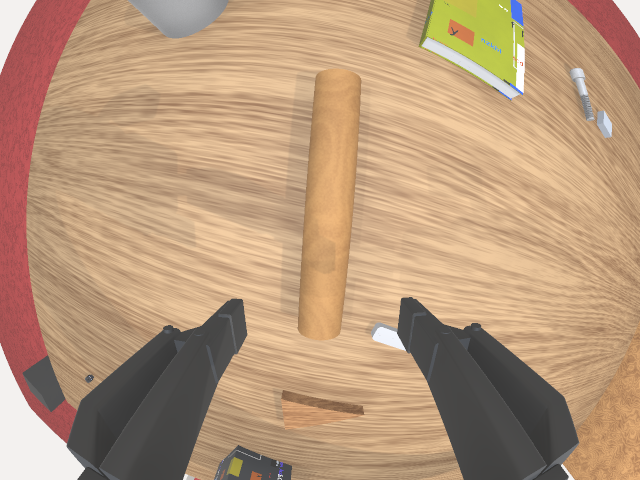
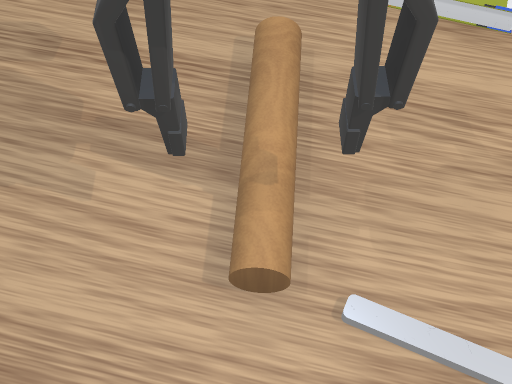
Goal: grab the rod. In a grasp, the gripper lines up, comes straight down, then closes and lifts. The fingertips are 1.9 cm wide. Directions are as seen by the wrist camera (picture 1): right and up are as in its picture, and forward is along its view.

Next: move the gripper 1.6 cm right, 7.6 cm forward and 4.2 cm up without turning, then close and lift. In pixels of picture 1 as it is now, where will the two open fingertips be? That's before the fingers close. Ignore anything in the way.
(290, 239) and (390, 238)

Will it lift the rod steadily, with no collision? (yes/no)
yes

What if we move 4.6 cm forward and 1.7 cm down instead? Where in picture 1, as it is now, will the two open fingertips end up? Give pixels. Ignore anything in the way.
(264, 320) and (378, 319)

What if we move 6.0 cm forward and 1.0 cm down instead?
(268, 306) and (374, 305)

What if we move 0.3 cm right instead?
(250, 318) and (403, 316)

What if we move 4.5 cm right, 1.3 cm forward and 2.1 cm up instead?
(329, 276) and (460, 271)
